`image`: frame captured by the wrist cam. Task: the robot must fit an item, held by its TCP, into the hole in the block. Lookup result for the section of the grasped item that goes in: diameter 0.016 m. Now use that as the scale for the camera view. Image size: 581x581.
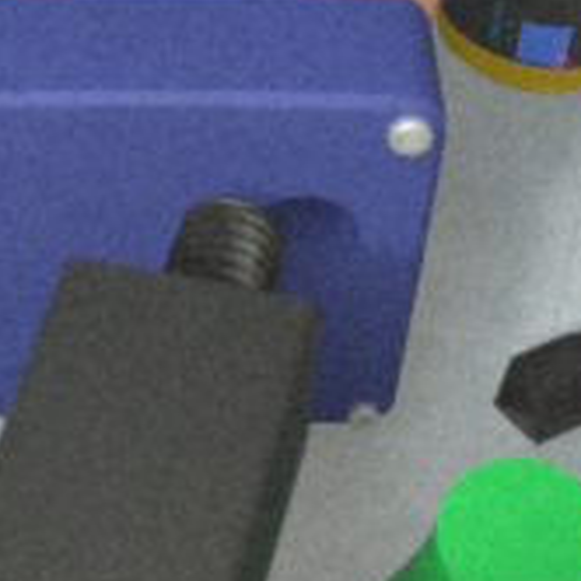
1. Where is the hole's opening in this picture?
[304, 235]

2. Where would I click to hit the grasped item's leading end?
[234, 232]

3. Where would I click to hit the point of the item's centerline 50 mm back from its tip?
[136, 529]

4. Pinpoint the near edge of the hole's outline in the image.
[305, 196]

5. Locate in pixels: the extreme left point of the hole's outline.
[247, 234]

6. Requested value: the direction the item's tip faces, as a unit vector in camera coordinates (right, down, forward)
[0.26, -0.85, 0.46]

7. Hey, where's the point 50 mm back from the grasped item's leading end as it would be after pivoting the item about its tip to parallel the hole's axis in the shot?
[226, 539]

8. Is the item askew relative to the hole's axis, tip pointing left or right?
right

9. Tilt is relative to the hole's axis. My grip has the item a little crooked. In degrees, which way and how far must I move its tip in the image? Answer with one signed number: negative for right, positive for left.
13°

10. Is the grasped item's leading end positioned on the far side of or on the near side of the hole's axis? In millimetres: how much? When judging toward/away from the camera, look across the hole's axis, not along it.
near side, 7.3 mm

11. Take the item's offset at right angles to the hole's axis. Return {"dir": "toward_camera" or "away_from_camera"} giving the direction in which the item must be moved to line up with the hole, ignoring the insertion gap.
{"dir": "away_from_camera"}

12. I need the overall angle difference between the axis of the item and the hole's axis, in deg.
13 degrees

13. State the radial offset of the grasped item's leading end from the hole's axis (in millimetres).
12.6 mm
